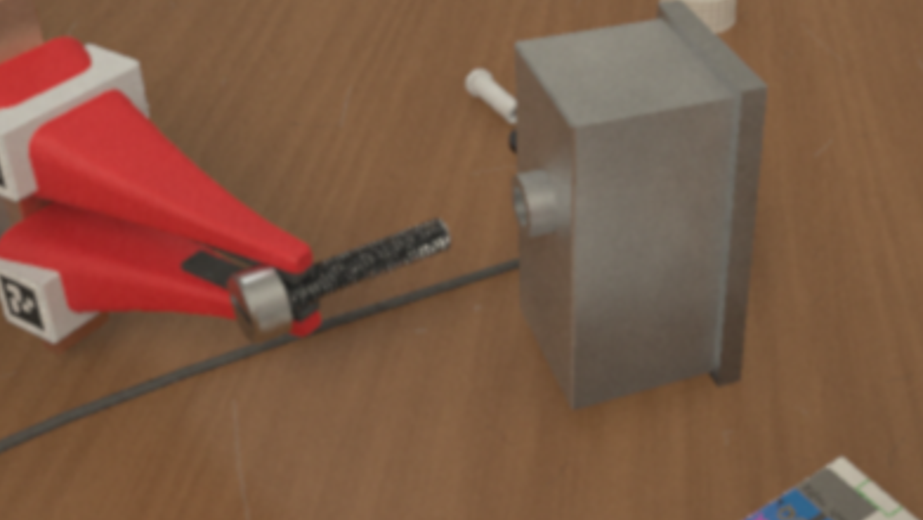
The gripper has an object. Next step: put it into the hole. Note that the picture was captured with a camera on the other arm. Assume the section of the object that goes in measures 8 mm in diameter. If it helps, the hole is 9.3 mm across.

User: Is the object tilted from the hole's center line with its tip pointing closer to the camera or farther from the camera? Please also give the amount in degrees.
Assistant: Farther, 12 deg
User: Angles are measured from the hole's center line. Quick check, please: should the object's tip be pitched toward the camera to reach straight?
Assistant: Yes
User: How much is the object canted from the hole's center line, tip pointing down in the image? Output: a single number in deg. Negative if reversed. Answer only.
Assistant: -8
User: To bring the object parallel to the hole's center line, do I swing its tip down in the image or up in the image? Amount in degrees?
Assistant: Down, 8 deg
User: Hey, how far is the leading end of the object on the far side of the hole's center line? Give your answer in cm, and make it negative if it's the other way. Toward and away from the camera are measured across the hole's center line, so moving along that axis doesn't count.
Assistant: -0.14
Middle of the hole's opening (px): [520, 206]
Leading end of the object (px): [442, 233]
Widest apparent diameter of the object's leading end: 34 px
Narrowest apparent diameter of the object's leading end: 13 px
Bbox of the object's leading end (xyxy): [434, 217, 451, 250]
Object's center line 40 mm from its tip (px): [270, 299]
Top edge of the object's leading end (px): [437, 217]
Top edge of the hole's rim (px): [516, 186]
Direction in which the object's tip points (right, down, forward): [0.78, -0.26, 0.57]
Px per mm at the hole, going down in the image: 4.4
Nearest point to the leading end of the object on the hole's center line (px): [439, 223]
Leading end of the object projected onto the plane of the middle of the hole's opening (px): [523, 216]
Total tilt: 14 deg
